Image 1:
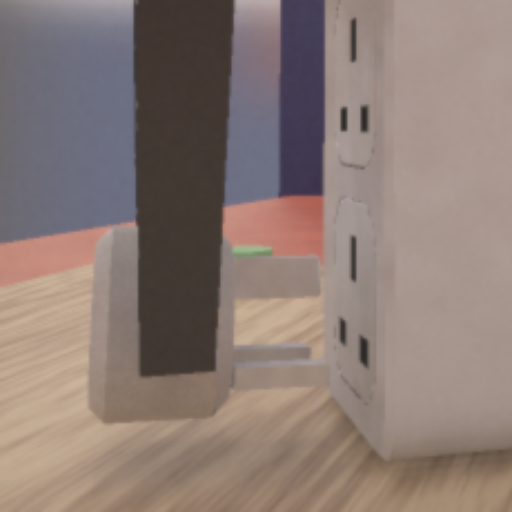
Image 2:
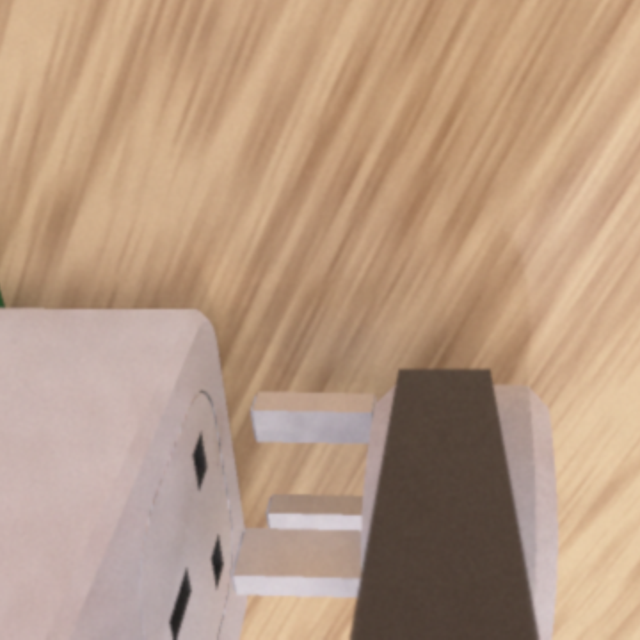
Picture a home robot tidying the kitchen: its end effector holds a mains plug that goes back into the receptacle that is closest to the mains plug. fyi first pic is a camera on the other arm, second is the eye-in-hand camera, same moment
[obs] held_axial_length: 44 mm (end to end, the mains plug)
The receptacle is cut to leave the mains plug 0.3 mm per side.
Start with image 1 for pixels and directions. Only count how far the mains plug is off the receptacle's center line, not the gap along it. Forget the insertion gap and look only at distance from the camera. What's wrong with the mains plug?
Too close to the camera.

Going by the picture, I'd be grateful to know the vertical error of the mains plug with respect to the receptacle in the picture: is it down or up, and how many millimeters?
Down, 3.5 mm

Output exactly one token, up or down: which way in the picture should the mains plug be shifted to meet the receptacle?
up
